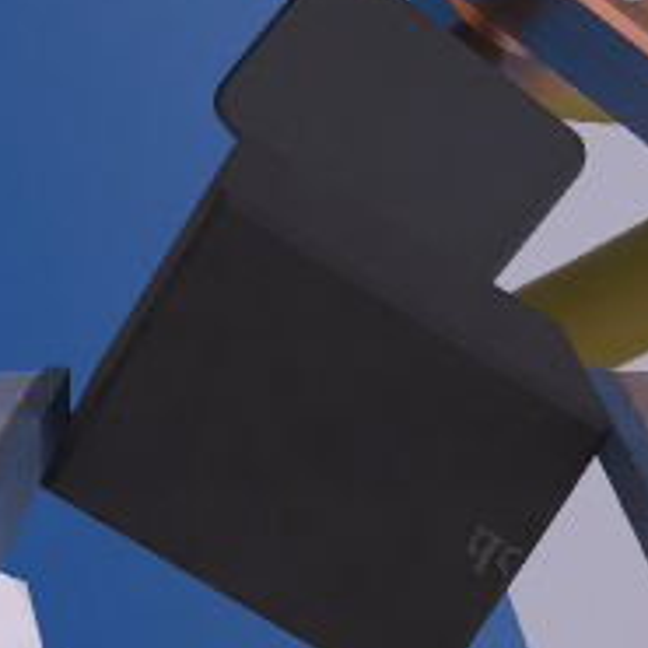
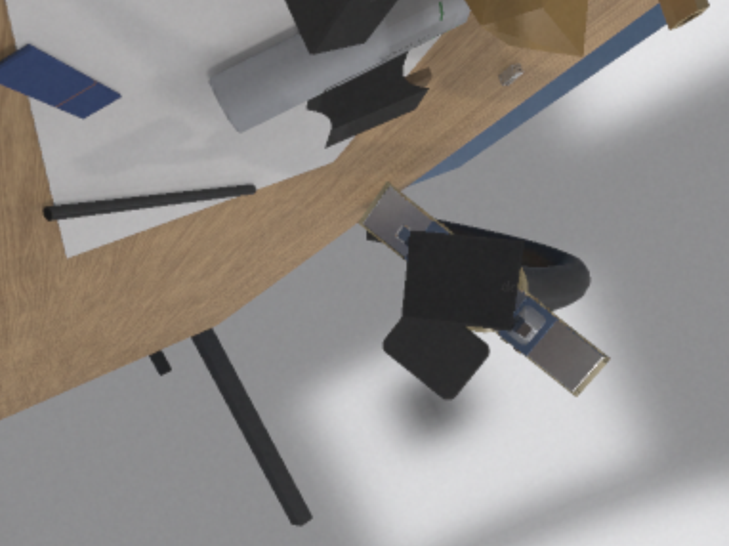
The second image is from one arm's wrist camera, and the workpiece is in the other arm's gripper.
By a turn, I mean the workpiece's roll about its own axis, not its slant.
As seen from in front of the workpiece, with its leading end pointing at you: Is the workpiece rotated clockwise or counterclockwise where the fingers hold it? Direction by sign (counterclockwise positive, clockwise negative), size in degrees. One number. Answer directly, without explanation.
32

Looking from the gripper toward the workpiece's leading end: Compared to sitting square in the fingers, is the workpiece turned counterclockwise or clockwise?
clockwise

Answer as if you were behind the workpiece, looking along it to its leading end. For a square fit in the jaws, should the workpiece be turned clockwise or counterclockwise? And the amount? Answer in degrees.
counterclockwise, 32°

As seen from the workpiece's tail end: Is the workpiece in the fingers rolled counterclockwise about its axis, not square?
no

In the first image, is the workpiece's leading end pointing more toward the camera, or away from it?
away
